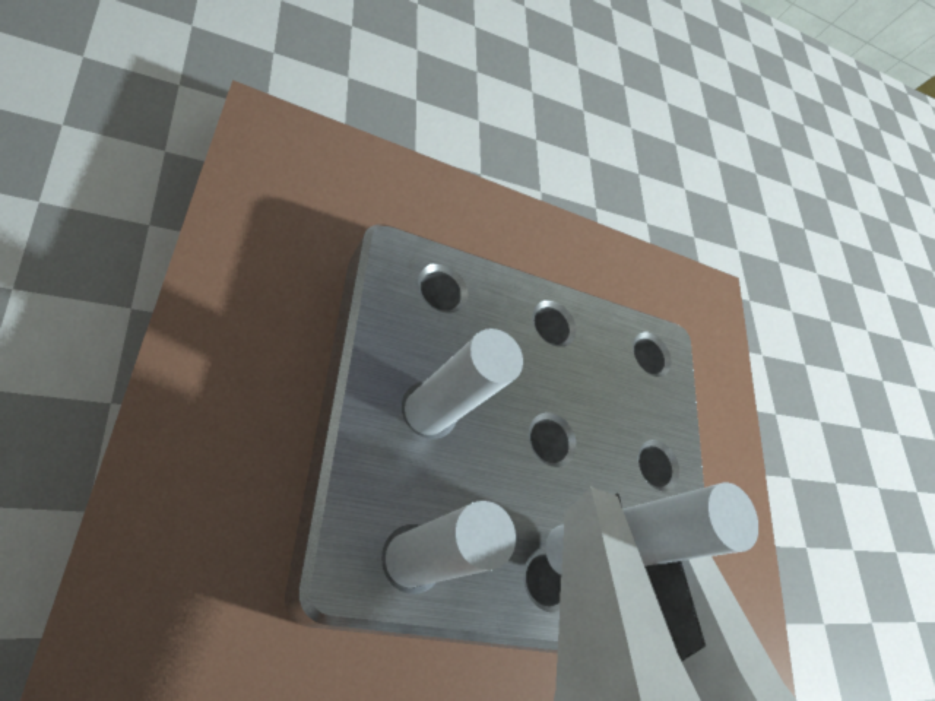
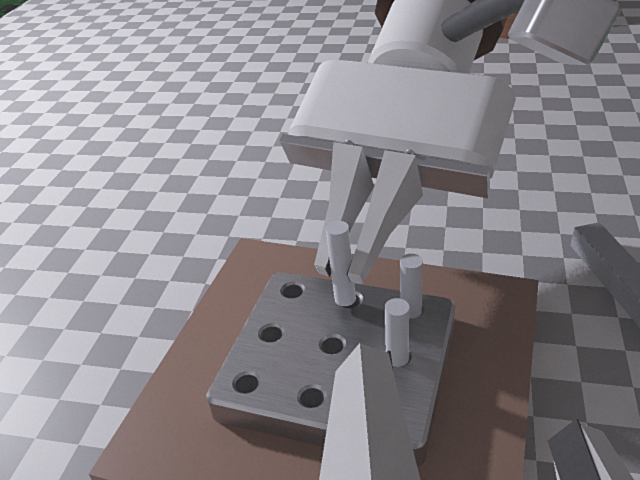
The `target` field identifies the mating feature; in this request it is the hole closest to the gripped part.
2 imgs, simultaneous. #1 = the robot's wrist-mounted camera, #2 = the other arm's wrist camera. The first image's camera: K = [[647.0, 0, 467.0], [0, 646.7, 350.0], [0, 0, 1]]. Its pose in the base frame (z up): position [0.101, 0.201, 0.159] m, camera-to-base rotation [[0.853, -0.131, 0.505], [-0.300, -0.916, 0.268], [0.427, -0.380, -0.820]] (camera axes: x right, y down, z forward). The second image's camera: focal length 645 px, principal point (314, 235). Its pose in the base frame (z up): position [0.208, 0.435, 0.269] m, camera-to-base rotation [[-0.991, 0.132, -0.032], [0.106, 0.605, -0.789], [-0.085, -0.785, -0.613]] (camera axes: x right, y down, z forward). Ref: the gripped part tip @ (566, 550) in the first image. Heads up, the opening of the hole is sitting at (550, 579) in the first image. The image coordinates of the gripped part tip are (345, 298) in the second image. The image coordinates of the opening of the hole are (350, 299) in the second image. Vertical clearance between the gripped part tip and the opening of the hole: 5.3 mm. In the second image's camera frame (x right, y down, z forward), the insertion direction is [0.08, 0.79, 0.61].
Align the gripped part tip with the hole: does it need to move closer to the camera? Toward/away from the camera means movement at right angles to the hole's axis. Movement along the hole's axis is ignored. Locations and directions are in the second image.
no
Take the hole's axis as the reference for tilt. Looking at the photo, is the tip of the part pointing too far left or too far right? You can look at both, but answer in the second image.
It's pointing too far right.
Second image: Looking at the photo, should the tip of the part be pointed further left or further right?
It should be pointed further left.
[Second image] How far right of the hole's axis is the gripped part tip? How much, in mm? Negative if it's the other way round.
-2.5
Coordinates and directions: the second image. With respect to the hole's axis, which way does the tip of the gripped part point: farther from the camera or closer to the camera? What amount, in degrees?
closer, 1°
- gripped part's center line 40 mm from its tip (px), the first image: (703, 522)
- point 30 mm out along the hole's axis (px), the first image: (637, 564)
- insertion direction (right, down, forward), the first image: [-0.43, 0.38, 0.82]
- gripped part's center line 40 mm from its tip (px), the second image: (338, 238)
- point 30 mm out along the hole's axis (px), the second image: (347, 255)
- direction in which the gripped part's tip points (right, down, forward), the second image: [0.11, 0.79, 0.60]
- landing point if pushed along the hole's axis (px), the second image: (345, 306)
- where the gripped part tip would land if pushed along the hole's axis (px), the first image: (553, 553)
